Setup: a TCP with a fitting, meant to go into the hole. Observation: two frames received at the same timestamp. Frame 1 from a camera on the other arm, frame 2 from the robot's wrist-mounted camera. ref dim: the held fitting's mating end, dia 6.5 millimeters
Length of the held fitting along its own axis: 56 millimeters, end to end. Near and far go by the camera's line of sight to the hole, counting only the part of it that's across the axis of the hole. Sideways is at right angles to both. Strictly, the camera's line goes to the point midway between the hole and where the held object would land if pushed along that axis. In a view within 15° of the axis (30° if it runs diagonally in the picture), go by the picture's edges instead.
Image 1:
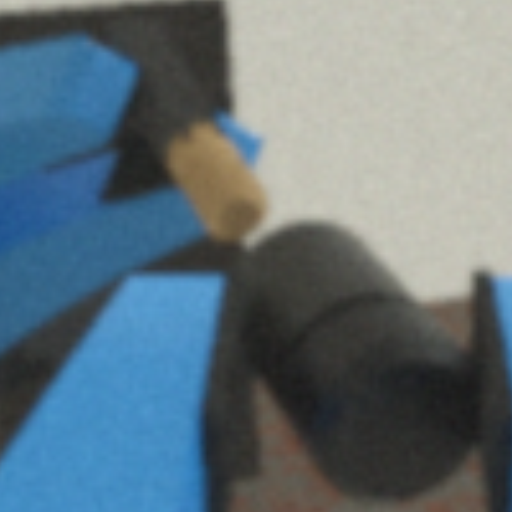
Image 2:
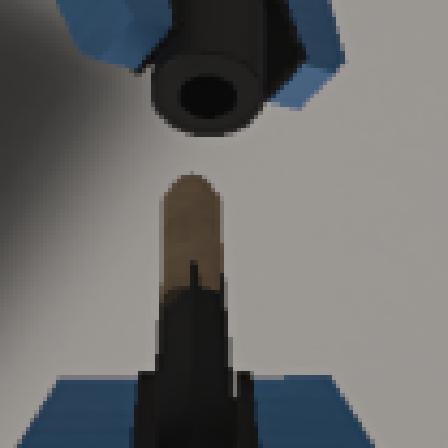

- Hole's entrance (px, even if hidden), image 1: (301, 294)
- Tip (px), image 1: (241, 218)
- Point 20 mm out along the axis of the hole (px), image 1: (233, 207)
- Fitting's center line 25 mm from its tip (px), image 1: (185, 131)
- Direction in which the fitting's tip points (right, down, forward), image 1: [0.30, 0.30, -0.91]
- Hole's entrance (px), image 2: (207, 97)
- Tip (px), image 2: (191, 185)
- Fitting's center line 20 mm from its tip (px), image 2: (192, 326)
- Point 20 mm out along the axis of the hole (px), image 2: (201, 217)
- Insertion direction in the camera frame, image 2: [0.07, -0.71, 0.70]
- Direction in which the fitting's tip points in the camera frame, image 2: [0.02, -0.72, 0.69]
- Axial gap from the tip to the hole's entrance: 1.46 cm
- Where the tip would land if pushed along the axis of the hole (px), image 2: (196, 100)
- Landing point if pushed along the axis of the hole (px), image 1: (292, 282)
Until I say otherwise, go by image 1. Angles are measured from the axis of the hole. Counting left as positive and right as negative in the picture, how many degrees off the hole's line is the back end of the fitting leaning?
-1.9°
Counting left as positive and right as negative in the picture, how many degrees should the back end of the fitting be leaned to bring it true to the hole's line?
1.9°
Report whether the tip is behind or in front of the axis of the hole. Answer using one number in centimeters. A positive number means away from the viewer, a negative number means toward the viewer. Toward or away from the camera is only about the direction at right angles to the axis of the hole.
-0.14
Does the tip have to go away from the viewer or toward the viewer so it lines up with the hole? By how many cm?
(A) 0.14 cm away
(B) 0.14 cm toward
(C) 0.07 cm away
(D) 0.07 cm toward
A
